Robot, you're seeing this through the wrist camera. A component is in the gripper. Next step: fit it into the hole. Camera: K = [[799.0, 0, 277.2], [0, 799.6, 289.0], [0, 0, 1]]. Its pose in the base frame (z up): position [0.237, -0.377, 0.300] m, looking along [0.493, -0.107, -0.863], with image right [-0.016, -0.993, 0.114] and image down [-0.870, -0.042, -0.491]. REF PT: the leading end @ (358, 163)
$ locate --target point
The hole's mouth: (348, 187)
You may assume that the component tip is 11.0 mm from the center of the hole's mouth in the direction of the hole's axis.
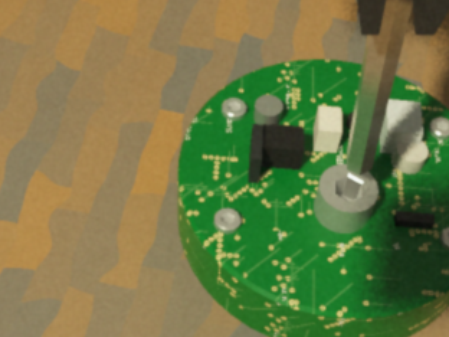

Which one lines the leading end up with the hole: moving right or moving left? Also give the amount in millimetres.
0.5 mm left

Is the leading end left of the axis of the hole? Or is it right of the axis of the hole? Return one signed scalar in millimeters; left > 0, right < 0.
-0.5

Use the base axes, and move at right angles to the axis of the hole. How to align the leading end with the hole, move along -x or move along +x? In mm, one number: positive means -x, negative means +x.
-1.8

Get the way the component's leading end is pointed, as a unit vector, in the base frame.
[0.20, -0.11, -0.97]

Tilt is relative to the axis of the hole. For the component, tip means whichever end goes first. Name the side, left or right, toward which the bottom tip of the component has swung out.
right

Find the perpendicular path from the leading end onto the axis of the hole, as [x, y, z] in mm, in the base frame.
[1.8, -0.1, 0.0]

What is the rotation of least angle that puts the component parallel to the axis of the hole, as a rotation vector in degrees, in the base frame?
[7, 12, 0]

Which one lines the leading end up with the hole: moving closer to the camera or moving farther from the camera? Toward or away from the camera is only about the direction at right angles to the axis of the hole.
farther

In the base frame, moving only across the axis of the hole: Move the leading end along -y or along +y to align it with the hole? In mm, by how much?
0.1 mm -y

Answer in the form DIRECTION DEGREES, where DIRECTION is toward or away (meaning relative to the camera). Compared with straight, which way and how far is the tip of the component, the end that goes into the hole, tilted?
away 13

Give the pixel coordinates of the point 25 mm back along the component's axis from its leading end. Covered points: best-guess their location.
(371, 101)

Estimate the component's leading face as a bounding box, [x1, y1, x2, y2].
[346, 151, 371, 175]

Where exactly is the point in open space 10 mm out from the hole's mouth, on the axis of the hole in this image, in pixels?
(357, 159)

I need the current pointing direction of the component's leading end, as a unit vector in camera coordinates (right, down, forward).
[0.00, 0.31, 0.95]

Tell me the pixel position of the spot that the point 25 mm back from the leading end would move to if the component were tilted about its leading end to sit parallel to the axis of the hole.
(385, 79)

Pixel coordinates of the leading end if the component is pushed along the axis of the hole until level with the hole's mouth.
(349, 194)
